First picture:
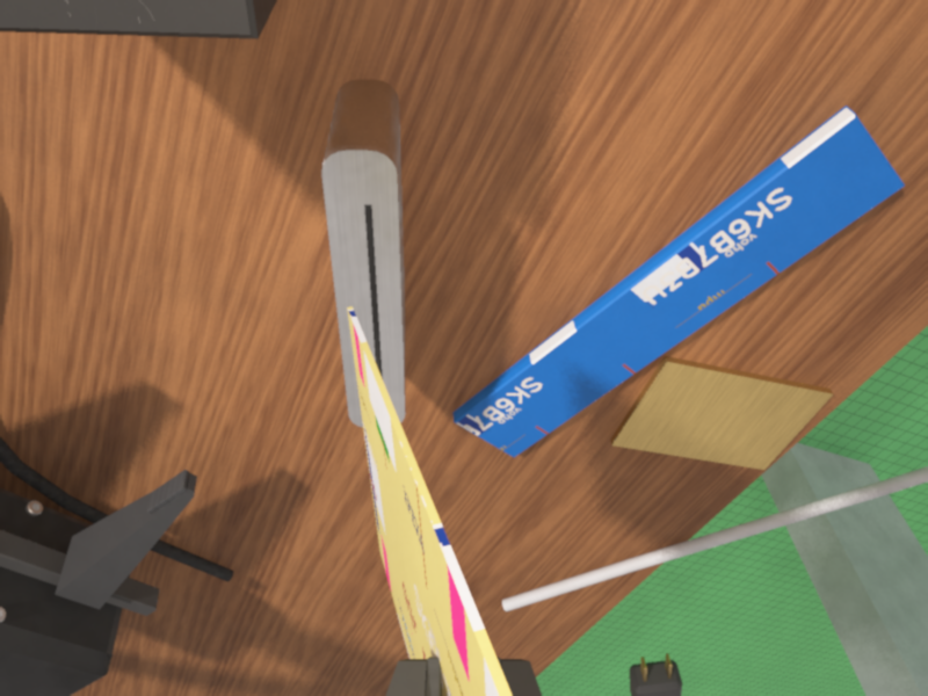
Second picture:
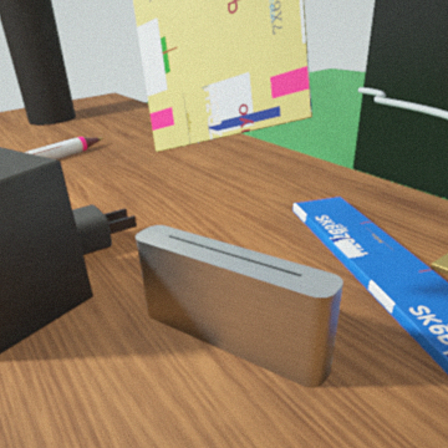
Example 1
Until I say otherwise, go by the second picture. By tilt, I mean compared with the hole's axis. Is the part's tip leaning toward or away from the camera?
It's leaning toward the camera.
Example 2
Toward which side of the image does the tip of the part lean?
Right
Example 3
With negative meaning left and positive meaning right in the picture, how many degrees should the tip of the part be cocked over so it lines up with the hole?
-5.0°
